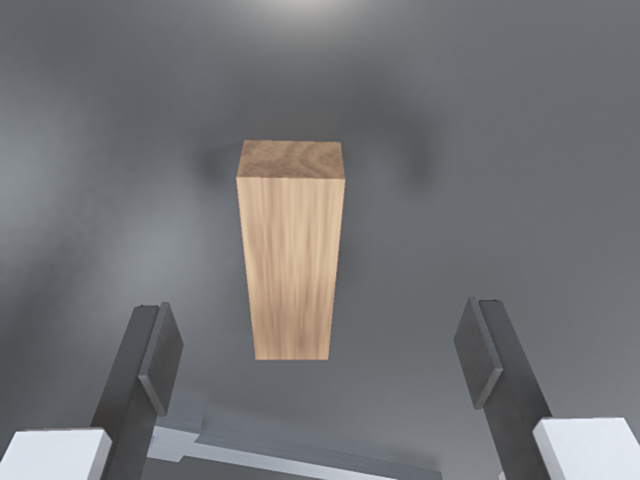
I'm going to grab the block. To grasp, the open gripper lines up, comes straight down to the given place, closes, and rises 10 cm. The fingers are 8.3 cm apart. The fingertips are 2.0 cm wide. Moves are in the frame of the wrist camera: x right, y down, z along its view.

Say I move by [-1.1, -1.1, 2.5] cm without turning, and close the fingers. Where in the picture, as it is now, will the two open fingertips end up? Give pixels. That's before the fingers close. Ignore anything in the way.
[167, 278] and [404, 275]

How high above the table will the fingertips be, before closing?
1.3 cm

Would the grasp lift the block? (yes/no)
yes
